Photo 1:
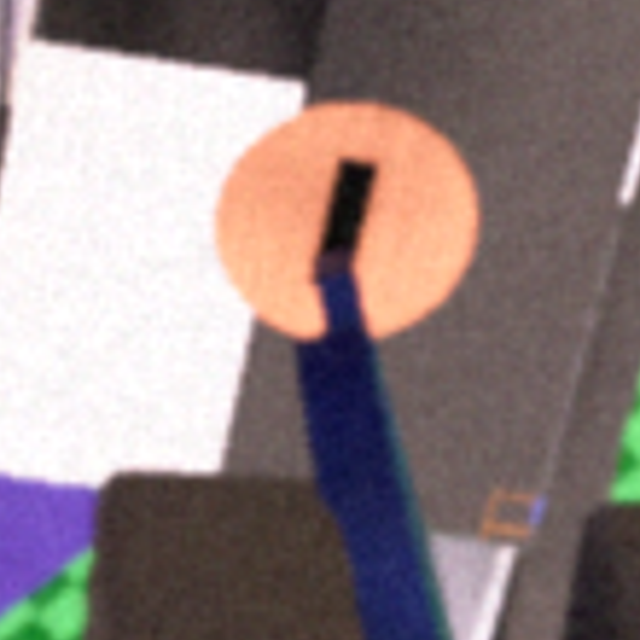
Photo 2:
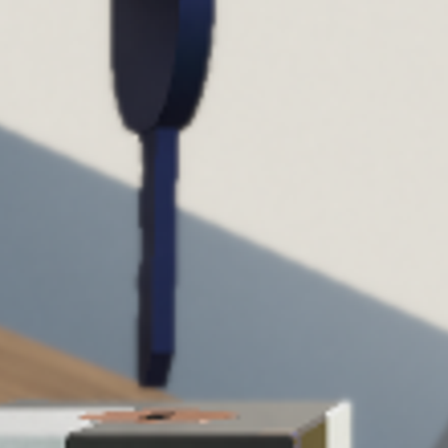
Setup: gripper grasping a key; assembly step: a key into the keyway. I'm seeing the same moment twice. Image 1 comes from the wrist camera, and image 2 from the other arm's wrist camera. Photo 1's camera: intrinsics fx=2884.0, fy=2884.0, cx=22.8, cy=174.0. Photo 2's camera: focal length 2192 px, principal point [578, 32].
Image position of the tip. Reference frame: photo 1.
[335, 271]
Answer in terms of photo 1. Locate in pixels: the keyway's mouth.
[344, 224]
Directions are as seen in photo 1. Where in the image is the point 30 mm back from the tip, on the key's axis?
[405, 616]
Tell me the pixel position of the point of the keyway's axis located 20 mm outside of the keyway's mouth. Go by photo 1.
[387, 427]
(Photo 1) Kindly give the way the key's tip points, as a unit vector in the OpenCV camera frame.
[0.01, -0.42, 0.91]
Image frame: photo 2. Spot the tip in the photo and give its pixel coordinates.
[152, 387]
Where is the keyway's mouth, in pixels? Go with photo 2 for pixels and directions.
[159, 416]
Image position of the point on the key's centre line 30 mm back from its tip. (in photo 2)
[159, 23]
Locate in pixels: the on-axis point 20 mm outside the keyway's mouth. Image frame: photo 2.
[164, 173]
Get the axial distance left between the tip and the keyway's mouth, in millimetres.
2 mm
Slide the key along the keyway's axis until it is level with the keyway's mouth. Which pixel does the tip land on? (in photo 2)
[151, 417]
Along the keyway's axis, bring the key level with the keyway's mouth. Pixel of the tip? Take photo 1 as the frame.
[331, 249]
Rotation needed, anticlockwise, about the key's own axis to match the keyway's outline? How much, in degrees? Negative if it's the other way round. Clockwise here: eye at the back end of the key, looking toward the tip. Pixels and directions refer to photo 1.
-26
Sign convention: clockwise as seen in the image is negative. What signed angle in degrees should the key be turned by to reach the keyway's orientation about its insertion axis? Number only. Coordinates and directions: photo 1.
-26
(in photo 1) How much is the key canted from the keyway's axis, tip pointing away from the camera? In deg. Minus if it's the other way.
0
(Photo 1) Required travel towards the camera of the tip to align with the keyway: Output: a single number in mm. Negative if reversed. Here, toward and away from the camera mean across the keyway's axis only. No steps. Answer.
+1
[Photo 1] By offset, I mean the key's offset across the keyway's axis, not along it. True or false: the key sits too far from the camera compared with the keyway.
True
